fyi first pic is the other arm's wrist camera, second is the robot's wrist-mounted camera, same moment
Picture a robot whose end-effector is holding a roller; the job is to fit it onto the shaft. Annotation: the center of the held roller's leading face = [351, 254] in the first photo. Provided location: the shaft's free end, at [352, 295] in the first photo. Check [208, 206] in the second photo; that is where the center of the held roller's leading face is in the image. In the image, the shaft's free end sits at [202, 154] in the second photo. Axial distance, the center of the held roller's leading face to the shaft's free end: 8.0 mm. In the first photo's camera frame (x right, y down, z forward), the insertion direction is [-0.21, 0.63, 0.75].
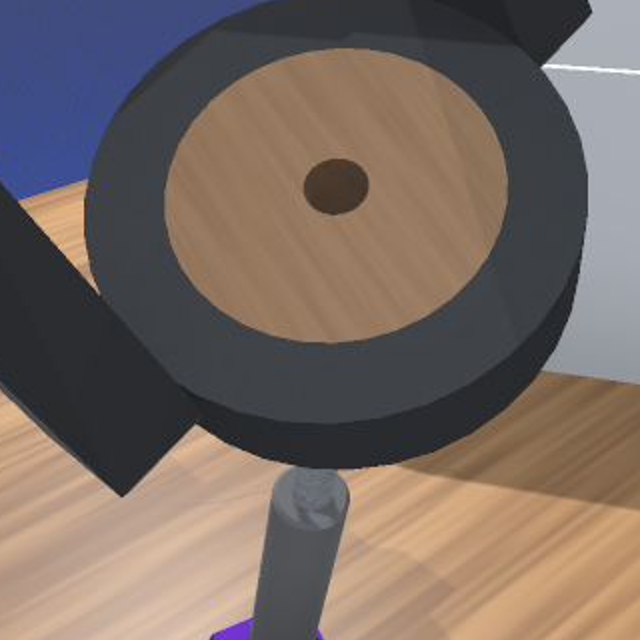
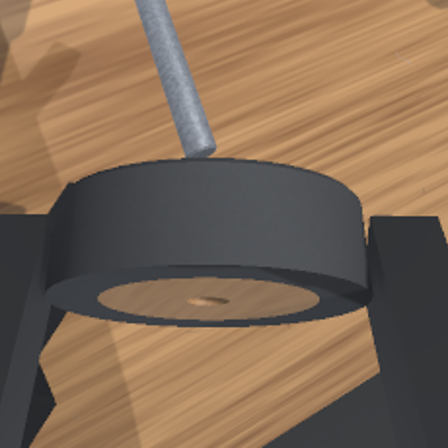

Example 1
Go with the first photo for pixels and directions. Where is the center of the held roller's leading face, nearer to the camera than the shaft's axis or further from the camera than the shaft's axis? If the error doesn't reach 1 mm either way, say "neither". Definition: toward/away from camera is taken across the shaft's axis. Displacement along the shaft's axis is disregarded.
Nearer

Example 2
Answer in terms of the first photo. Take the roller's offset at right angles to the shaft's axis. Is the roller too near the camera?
Yes

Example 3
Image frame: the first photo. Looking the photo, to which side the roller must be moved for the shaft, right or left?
Right

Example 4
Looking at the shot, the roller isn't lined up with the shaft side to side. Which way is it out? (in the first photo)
Left

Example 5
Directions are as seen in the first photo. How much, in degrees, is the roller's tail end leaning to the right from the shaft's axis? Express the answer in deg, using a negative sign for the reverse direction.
-12

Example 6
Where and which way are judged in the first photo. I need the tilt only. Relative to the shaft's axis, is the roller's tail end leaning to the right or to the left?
Left

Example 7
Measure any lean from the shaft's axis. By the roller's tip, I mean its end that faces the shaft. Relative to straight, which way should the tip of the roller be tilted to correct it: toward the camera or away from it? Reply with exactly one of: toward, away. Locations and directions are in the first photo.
toward
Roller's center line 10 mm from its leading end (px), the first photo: [340, 203]
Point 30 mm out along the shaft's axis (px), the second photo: [271, 359]
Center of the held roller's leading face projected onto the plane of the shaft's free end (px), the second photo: [192, 158]
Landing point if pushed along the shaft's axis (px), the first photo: [341, 303]
